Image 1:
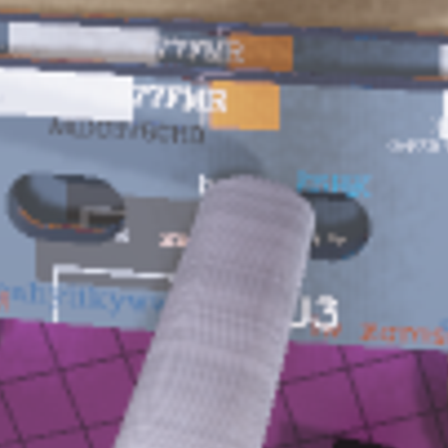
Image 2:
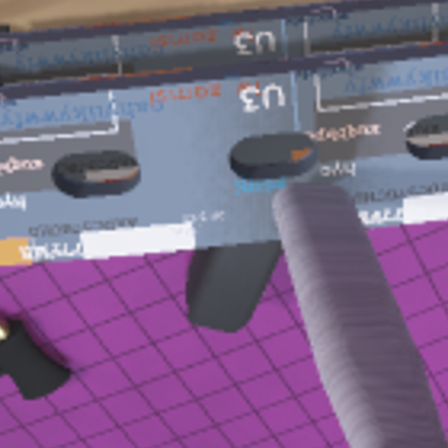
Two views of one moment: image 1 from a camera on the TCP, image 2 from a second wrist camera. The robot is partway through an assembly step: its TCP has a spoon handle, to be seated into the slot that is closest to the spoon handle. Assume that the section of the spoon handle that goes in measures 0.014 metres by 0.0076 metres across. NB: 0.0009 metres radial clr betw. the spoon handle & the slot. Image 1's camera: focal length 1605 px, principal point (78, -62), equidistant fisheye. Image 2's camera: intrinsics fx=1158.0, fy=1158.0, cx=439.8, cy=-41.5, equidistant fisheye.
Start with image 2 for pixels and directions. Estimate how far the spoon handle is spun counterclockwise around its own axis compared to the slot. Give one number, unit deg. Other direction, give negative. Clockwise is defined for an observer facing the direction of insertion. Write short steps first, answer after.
Across its leading end, its midline runs from (286, 194) to (333, 195)
Matched to the slot, that would run from (286, 197) to (333, 191)
So it's rolled about 10° clockwise
Answer: -10
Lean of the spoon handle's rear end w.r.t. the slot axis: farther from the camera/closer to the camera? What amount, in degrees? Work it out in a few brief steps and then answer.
If it were straight, the spoon handle would be seen about 37° from end-on
It's seen about 28° from end-on
Its rear end leans 37 - 28 = 9° closer to the camera, so its leading end points farther from the camera
Answer: closer, 9°
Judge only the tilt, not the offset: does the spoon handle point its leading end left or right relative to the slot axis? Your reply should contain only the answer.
left
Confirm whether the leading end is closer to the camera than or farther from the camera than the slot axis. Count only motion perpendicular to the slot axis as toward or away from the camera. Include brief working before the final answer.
Image 2: leading end at (309, 194), slot at (273, 156)
Image 1: leading end at (263, 194), slot at (308, 225)
Let g be the gap along the axis, d the offset away from image 2's camera, and s the offset to the right in image 2
s ≈ 5.1 mm
In image 2 it looks 7.4 mm out along the axis: 0.57 g + 0.82 d - 0.02 s = 7.4
In image 1 it looks -2.7 mm out along the axis: 0.41 g - 0.9 d + 0.16 s = -2.7
Solving: g = 4.6 mm, d = 6.0 mm
Answer: farther
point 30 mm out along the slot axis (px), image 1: (288, 337)
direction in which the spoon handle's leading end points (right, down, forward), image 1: [0.25, -0.40, 0.88]
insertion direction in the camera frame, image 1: [0.20, -0.24, 0.95]
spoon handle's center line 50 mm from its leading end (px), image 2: (366, 353)
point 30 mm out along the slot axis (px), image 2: (290, 266)
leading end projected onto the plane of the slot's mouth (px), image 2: (306, 179)
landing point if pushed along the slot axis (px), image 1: (266, 180)
